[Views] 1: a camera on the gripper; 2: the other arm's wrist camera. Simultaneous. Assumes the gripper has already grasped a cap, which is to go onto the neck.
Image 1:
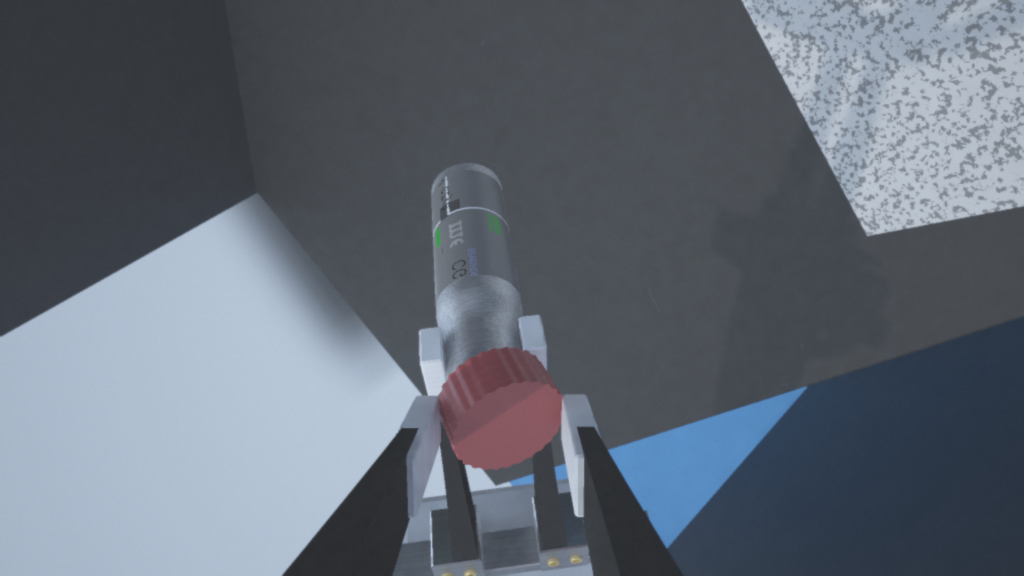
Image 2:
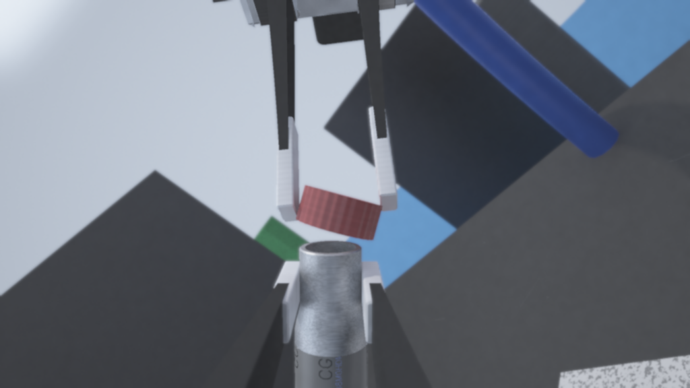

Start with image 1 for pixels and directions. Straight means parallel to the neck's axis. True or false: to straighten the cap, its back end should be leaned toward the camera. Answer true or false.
false
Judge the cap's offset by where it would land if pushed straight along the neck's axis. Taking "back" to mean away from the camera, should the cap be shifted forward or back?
back
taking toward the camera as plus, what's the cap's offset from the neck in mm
+6.7 mm
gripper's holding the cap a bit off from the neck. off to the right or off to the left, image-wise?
to the right
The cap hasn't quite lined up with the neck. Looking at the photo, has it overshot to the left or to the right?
It has overshot to the right.
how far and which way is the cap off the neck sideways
1.0 mm right
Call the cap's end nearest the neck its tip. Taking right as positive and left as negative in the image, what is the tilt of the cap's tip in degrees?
-15°
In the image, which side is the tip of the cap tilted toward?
Left
